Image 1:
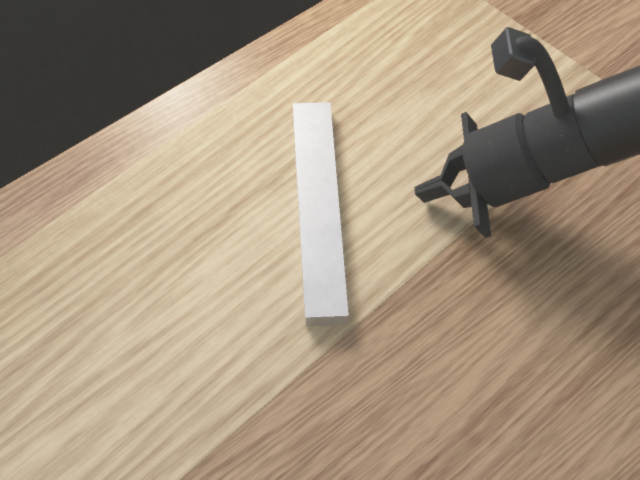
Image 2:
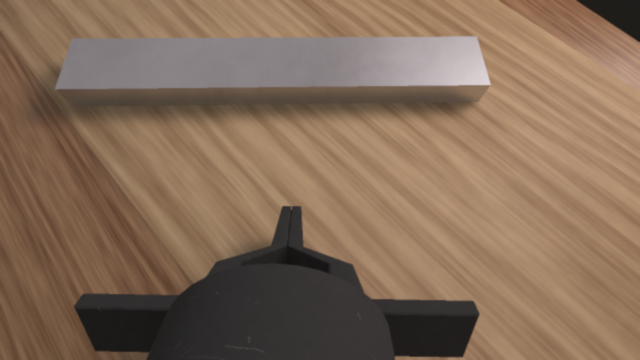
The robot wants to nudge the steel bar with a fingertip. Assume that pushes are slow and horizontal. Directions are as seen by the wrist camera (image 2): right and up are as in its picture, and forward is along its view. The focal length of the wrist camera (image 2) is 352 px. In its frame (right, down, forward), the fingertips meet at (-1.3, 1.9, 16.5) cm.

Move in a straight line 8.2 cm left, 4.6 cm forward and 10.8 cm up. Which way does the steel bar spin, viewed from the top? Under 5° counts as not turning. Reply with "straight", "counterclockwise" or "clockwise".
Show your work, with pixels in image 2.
The push goes from (292, 220) to (161, 32).
In image 2, it goes mostly up.
The center of mass is at (279, 70).
The push's line passes left of the center of mass.
Pushing up, left of the center of mass, turns it clockwise.
Answer: clockwise

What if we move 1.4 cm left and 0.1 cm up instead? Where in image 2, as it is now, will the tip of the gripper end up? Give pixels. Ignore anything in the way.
(262, 218)
